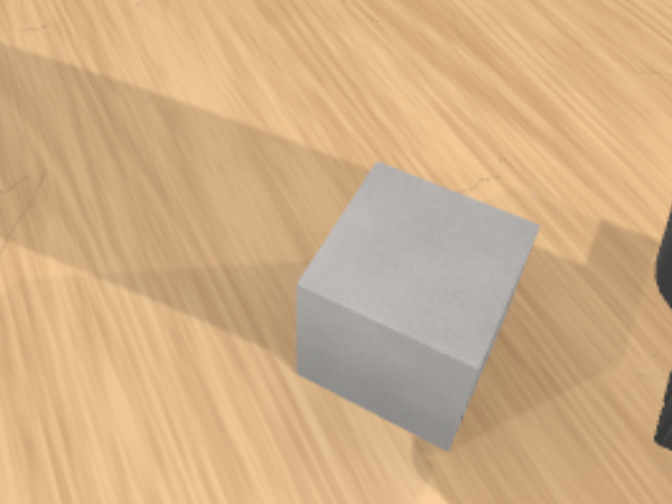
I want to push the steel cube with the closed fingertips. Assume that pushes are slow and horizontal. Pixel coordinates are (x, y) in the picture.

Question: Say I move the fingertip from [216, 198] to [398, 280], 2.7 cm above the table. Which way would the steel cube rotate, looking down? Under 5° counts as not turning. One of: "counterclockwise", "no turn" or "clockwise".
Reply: no turn
